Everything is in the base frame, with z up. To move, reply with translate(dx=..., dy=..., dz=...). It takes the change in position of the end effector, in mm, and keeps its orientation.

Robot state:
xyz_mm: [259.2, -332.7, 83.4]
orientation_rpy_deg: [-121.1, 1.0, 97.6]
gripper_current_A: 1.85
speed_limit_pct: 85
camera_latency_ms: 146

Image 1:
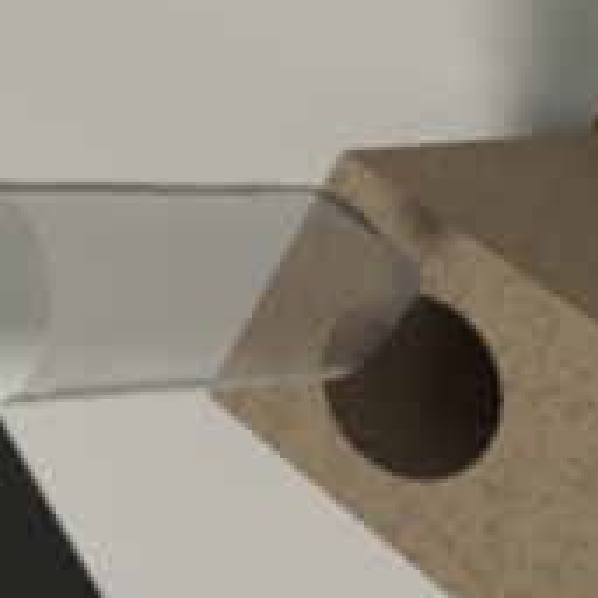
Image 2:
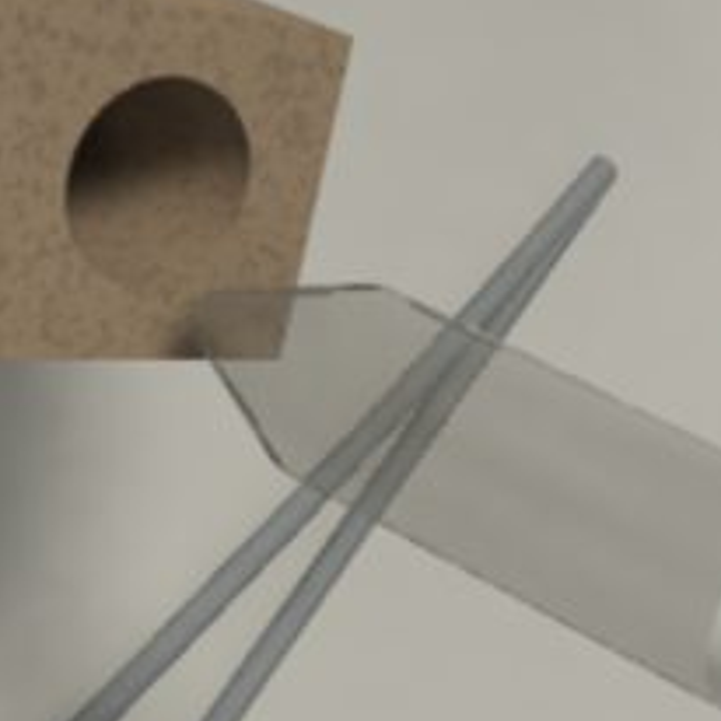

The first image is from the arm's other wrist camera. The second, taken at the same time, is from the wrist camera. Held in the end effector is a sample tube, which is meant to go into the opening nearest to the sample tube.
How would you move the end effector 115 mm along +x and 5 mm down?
translate(dx=115.0, dy=0.0, dz=-5.0)
